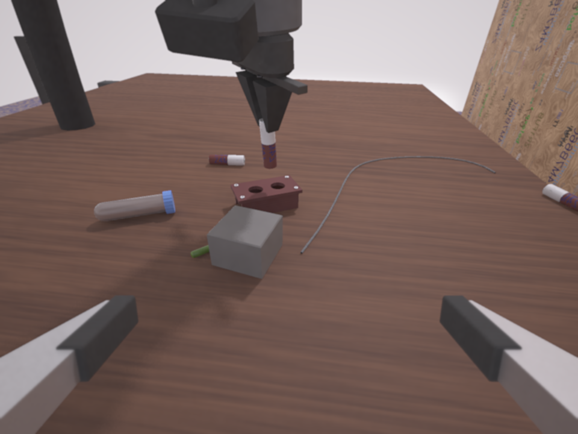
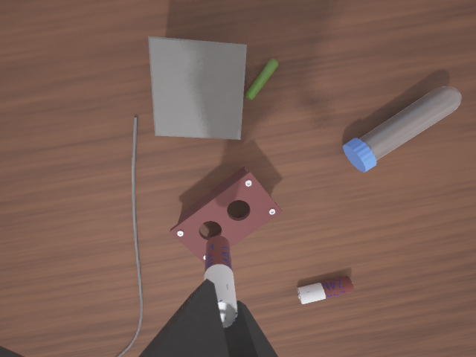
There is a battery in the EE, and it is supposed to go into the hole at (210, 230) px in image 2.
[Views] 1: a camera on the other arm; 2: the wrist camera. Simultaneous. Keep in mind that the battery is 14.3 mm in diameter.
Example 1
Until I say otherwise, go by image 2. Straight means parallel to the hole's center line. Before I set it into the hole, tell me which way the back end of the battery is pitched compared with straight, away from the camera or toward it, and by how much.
Toward the camera by 6°

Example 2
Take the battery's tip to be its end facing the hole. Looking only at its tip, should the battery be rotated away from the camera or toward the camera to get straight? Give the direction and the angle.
Toward the camera, 6°

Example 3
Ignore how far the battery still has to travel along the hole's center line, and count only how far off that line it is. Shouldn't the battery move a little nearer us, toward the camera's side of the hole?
No

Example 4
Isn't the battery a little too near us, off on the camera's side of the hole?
Yes

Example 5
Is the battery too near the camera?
Yes

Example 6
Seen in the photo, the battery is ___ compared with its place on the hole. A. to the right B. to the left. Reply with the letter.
A
